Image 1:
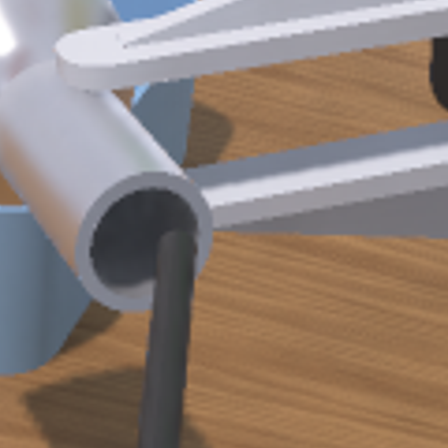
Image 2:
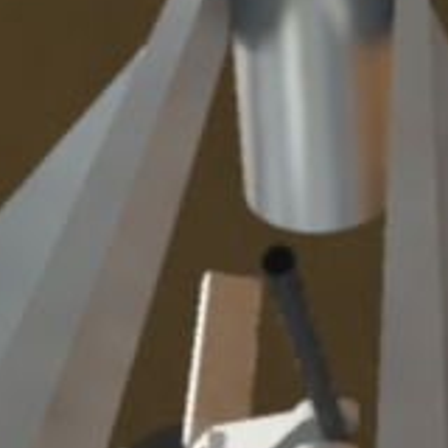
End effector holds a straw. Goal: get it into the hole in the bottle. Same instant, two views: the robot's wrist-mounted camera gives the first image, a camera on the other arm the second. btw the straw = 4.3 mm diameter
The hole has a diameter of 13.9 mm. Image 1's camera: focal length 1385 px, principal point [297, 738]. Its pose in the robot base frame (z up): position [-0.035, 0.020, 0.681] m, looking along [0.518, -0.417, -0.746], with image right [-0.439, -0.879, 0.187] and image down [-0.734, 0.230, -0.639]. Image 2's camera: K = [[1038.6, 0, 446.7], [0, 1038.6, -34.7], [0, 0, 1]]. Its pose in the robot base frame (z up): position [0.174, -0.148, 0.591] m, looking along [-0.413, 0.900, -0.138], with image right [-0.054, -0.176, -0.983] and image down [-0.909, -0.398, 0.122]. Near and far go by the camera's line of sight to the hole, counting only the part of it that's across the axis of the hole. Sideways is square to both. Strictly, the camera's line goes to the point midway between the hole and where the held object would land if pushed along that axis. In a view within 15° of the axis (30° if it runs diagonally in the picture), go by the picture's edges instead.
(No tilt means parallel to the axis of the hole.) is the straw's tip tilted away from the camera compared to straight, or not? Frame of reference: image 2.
no

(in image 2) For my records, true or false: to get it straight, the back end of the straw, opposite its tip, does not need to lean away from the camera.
True

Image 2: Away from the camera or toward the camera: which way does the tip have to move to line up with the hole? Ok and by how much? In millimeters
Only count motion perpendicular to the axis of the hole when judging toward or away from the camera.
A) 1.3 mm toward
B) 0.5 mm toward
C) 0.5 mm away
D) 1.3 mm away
A

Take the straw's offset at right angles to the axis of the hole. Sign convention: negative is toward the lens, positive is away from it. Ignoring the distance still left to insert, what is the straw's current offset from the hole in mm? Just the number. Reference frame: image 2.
1.3

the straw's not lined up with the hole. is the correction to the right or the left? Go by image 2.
to the right
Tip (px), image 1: [178, 247]
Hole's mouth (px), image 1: [145, 244]
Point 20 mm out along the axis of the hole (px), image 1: [215, 331]
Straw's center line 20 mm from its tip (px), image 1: [167, 358]
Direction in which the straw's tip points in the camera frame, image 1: [0.00, -0.79, 0.62]
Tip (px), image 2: [278, 260]
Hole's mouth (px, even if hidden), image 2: [322, 183]
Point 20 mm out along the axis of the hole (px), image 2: [328, 317]
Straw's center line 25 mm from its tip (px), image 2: [302, 334]
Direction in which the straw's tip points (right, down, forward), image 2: [-0.01, -0.63, -0.77]
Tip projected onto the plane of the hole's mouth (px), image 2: [272, 181]
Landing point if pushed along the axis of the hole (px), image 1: [137, 199]
